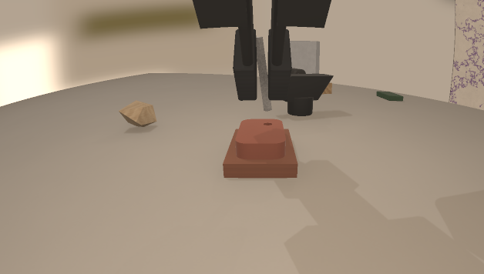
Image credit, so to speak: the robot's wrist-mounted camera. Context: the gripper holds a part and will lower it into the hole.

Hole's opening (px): (267,124)
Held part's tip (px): (267,109)
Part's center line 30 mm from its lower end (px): (259,46)
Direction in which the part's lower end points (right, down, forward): [0.13, 0.90, 0.41]
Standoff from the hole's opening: 8.8 mm
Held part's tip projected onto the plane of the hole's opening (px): (267,127)

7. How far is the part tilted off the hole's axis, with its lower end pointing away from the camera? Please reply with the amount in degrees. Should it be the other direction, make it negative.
+3.3

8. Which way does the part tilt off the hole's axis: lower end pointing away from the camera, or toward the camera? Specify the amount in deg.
Away, 3.3°

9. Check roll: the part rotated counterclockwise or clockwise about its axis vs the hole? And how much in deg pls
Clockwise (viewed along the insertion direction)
Unclear from this view: probably between 22.0° clockwise and 28.0° counterclockwise. A closer look or another angle would help.

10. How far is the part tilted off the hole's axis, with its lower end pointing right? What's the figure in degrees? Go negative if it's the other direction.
+7.0

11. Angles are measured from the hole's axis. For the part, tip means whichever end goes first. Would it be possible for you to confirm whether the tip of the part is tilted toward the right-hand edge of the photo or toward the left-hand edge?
It is tilted toward the right-hand edge.
